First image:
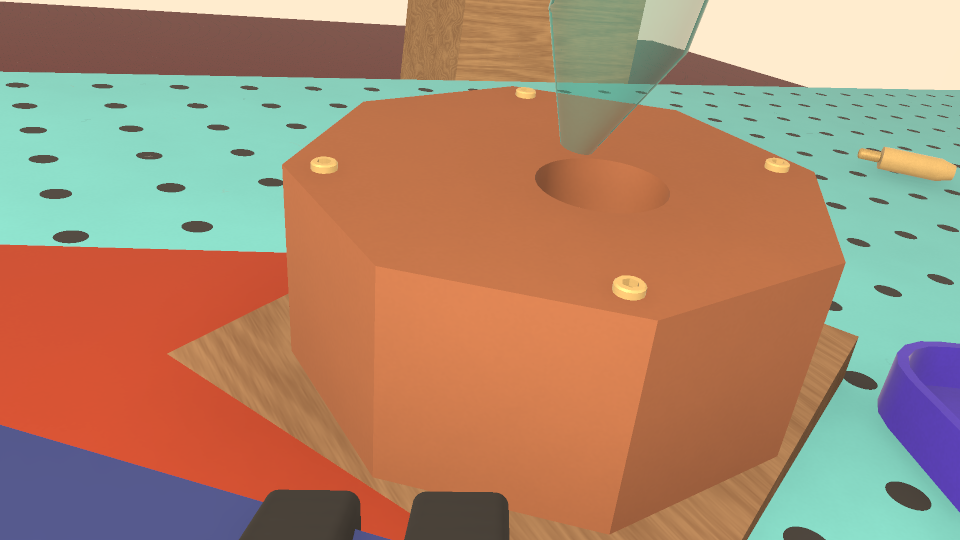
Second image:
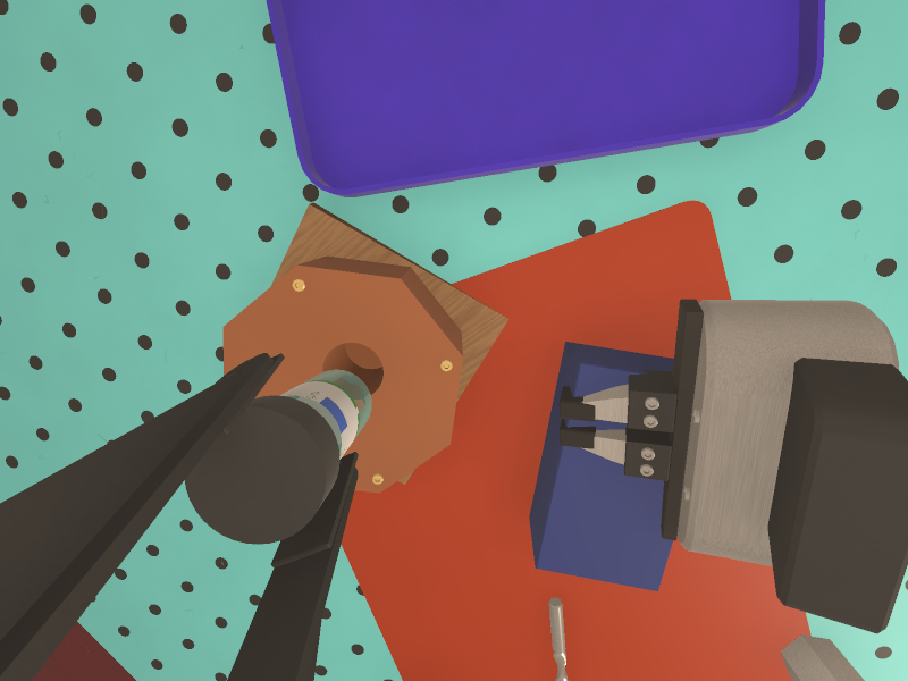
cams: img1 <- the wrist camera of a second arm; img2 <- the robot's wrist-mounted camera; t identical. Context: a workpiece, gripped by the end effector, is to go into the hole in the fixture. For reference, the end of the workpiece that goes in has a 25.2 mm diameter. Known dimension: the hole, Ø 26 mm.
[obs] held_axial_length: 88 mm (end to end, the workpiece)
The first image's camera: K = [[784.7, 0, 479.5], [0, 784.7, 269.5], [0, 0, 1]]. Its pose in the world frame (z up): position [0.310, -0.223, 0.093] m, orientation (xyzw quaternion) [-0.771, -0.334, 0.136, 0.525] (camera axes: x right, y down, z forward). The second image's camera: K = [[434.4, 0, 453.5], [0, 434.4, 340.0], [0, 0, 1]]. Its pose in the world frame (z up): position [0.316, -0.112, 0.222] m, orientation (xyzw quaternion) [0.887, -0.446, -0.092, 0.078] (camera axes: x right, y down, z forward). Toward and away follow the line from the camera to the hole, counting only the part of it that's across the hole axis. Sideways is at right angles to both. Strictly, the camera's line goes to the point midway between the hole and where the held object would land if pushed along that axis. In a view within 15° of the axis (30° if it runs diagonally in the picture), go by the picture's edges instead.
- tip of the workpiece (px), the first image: (576, 147)
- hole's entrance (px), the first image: (602, 183)
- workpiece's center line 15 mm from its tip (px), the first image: (603, 70)
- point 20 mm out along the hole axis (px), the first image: (619, 81)
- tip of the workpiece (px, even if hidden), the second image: (351, 390)
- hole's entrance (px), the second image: (353, 371)
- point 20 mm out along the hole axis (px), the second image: (341, 389)
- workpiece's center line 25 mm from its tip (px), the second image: (335, 405)
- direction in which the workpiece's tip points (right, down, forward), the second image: [0.00, -0.09, 1.00]
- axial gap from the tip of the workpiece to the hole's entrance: 7.0 mm
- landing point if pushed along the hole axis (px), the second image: (355, 384)
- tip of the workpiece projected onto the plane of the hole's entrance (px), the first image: (571, 181)
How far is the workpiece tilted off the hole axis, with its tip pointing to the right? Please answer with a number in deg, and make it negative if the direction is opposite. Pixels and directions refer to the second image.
5.7
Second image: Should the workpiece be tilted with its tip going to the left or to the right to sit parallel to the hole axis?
left
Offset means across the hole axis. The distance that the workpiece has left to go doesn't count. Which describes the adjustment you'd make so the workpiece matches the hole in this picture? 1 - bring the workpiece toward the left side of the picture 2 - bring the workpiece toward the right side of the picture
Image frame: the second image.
1
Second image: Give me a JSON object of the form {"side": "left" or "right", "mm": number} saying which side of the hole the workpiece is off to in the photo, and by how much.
{"side": "right", "mm": 3.7}
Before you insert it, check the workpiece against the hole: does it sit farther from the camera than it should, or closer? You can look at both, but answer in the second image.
Farther
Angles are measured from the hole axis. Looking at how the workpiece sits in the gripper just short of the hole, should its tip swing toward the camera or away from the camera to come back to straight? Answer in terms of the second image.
Its tip should swing 9.0° toward the camera.
